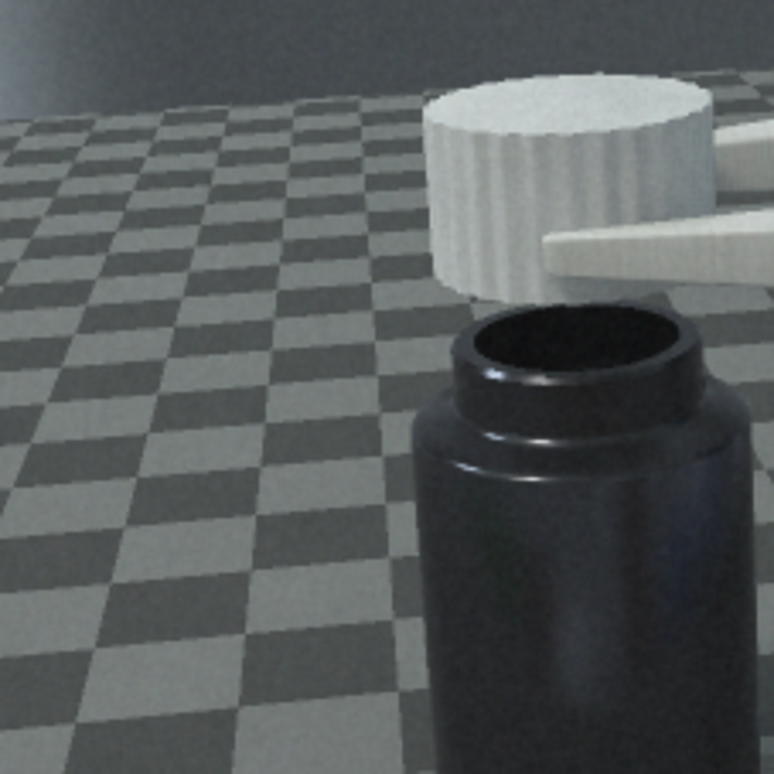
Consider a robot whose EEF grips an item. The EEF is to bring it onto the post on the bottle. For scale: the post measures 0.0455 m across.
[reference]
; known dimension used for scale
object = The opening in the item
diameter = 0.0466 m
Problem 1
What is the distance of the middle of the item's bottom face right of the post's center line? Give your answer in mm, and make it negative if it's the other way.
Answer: 0.5
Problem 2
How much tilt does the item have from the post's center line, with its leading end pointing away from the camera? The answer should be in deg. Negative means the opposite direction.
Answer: 0
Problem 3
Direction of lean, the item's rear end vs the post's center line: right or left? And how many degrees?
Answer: 0 degrees
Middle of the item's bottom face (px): (575, 261)
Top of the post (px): (576, 336)
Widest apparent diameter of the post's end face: 242 px
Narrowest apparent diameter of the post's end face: 77 px
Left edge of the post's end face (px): (455, 342)
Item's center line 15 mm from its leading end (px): (571, 180)
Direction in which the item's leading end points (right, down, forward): [0.05, 0.97, 0.25]
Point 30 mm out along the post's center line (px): (568, 174)
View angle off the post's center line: 71 degrees
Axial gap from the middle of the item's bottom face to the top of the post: 13.9 mm
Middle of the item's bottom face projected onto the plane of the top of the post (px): (579, 336)
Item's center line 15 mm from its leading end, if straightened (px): (571, 180)
